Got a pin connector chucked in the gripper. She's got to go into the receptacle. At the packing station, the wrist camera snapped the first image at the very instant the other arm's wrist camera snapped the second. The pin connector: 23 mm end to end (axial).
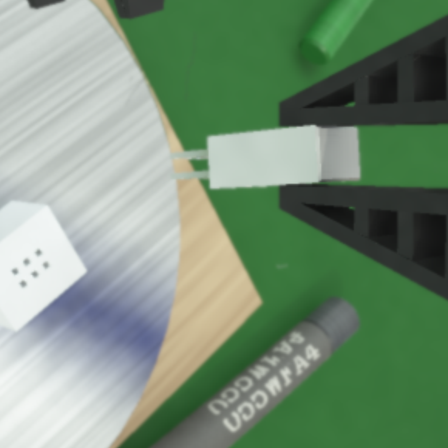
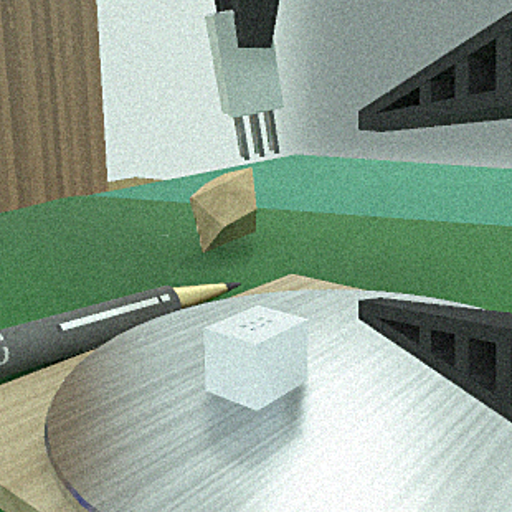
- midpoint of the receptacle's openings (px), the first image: (31, 268)

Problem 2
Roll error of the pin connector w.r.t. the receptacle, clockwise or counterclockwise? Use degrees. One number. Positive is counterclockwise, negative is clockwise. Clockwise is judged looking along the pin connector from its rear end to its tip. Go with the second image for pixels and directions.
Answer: -33

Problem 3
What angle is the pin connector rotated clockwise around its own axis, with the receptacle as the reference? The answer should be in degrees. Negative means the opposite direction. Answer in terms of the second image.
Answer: 33
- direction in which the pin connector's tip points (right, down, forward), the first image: [-0.75, 0.07, 0.65]
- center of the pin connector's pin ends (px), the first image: (186, 166)
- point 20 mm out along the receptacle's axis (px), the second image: (255, 226)
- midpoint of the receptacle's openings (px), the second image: (256, 323)

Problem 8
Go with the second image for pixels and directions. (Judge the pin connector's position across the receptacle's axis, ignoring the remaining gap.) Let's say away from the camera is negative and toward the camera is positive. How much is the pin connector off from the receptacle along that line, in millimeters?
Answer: +17 mm

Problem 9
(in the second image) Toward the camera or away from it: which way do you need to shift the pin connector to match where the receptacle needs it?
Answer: Away
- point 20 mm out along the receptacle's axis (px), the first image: (95, 285)
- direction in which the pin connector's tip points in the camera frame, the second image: [0.14, 0.94, 0.32]
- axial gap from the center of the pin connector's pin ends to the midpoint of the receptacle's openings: 0.036 m
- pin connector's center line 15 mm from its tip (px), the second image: (244, 62)
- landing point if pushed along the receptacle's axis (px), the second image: (262, 360)
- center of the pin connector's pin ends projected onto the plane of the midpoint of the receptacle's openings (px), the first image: (51, 162)
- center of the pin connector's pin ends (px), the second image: (259, 154)

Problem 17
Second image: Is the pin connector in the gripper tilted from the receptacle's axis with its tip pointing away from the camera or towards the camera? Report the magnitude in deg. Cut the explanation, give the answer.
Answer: away, 7 degrees

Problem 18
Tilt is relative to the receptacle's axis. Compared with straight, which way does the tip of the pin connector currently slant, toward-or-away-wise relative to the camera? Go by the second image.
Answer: Away from the camera
